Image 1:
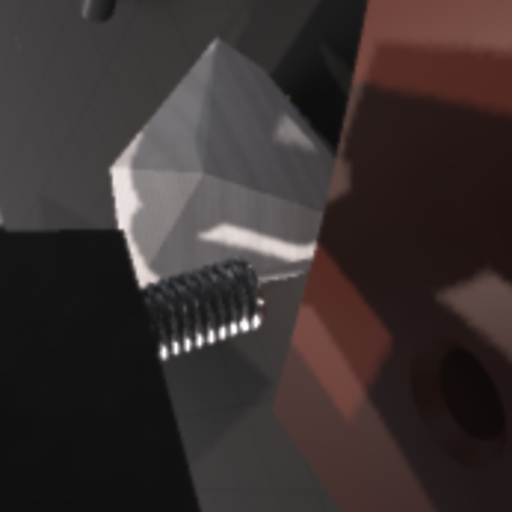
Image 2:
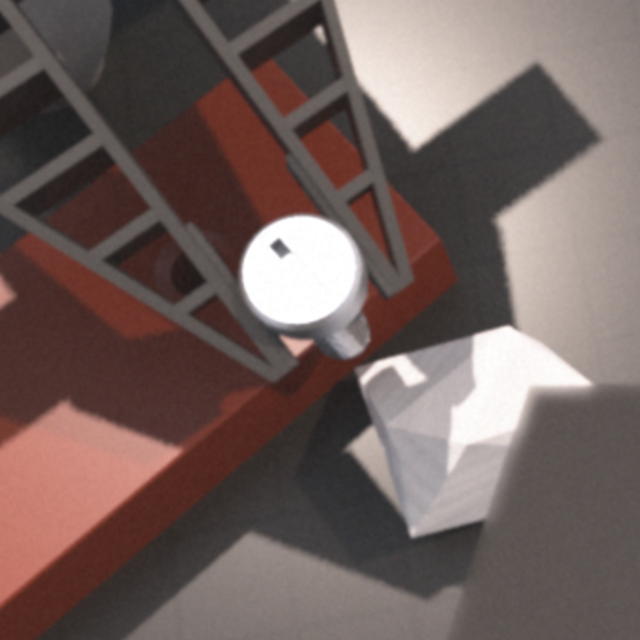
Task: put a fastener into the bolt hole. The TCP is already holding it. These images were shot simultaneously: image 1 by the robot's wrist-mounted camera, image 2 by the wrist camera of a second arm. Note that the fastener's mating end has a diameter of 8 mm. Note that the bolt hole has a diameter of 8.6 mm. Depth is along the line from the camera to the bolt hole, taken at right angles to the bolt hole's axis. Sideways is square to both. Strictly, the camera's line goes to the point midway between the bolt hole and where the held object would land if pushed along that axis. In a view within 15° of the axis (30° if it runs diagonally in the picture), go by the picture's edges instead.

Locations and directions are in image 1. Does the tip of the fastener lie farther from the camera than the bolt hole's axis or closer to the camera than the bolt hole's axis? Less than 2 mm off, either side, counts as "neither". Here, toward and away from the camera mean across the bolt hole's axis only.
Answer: farther

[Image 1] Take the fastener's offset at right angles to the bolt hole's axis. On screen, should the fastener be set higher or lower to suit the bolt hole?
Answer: lower

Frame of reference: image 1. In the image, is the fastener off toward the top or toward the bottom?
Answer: Top

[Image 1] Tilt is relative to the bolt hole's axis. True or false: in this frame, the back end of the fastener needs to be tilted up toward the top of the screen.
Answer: False

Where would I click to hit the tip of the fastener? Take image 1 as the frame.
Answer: (247, 291)

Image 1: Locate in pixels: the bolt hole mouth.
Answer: (455, 404)

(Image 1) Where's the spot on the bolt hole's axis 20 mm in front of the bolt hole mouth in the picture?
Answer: (254, 510)

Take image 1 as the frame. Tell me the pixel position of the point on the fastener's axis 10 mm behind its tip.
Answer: (159, 319)

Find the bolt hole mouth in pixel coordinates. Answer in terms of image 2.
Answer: (194, 267)

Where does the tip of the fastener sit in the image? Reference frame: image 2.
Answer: (343, 334)

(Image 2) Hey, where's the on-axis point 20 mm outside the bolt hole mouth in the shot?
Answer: (149, 217)

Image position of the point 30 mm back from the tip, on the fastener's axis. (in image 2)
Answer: (301, 273)

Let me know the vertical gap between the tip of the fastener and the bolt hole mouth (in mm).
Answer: 4.2 mm

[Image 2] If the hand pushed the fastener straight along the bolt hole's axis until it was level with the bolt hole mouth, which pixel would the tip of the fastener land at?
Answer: (349, 343)

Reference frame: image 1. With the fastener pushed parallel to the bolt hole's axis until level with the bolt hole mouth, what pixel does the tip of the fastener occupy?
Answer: (281, 277)

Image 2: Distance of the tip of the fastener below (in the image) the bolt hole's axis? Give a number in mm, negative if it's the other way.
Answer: 12.1

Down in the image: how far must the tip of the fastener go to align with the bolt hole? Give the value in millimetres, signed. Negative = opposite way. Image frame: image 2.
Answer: -12.1
